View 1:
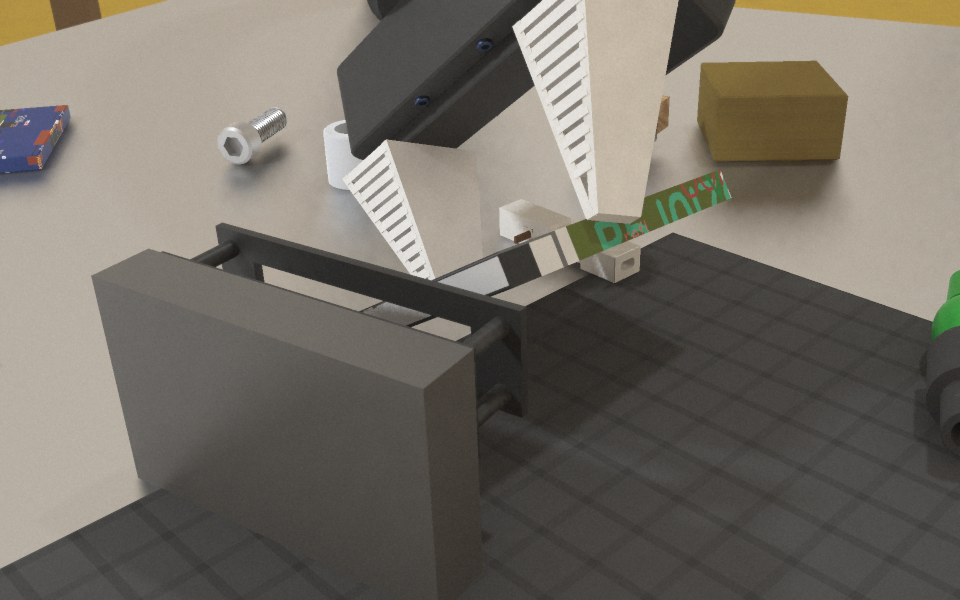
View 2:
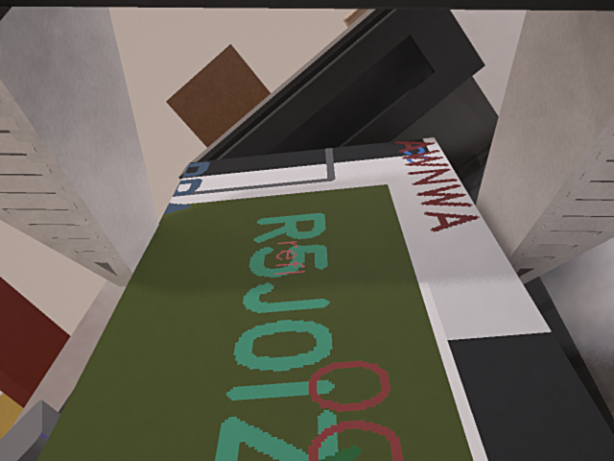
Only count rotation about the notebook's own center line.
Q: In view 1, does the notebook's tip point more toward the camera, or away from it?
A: toward
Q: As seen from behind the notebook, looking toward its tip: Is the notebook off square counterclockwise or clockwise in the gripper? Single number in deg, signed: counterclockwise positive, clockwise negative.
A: 7
